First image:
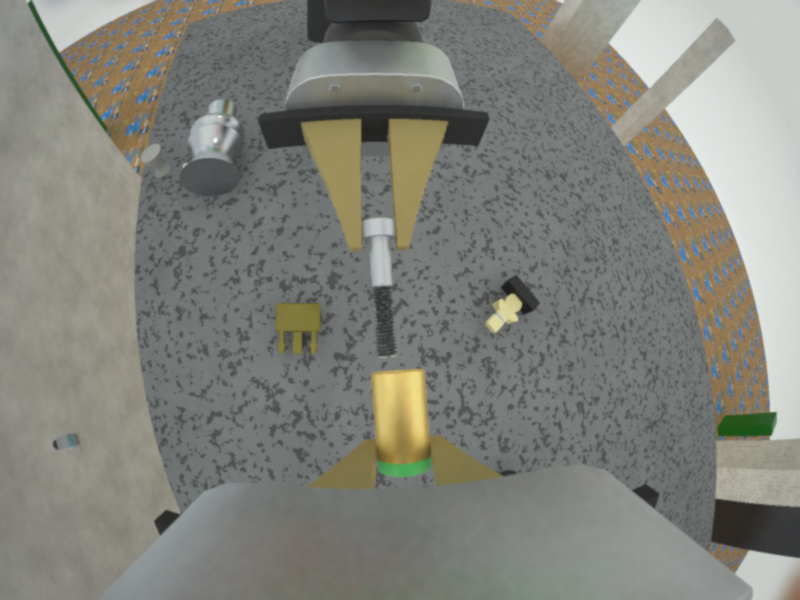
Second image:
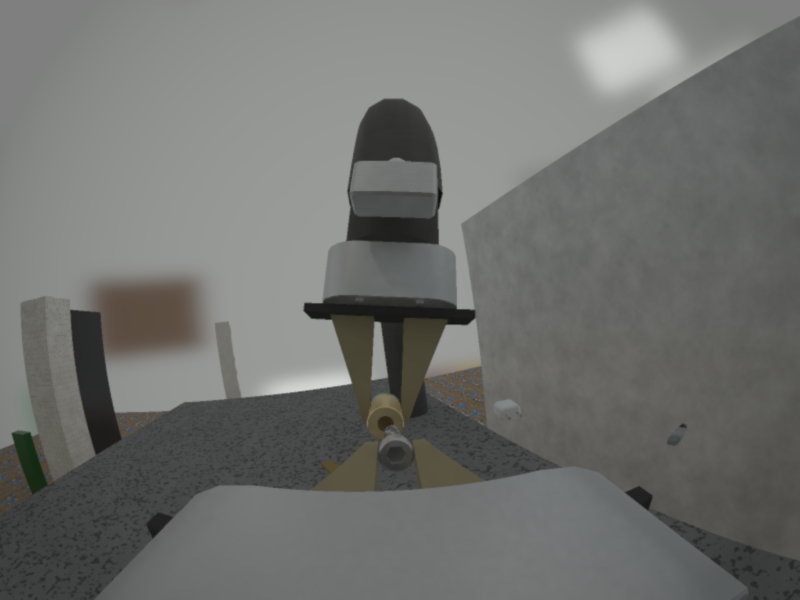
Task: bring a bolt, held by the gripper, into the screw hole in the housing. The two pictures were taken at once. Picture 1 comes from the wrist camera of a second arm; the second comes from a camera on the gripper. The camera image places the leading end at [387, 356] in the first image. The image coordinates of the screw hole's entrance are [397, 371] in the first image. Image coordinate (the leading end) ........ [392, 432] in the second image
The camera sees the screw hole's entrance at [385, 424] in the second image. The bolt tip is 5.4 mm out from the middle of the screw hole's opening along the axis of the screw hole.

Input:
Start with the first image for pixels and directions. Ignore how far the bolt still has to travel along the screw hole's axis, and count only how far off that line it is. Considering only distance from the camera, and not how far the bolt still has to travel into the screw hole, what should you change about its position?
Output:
Move it closer to the camera

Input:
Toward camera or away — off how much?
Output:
3.0 mm away from the camera.

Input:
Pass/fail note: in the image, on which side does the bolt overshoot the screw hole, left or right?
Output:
Left

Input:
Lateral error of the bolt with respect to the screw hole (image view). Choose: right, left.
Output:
Left

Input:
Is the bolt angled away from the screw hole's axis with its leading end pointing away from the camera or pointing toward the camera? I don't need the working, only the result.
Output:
away
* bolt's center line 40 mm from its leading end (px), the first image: [379, 244]
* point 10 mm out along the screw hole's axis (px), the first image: [395, 342]
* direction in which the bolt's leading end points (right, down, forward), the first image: [0.07, 1.00, -0.03]
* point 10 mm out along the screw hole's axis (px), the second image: [385, 430]
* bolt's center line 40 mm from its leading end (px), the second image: [395, 450]
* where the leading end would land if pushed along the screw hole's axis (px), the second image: [392, 429]
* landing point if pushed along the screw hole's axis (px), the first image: [388, 371]

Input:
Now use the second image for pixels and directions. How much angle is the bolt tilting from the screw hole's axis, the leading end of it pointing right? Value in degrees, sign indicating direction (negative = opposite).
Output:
-1

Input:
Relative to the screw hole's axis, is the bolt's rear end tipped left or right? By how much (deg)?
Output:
right, 1°
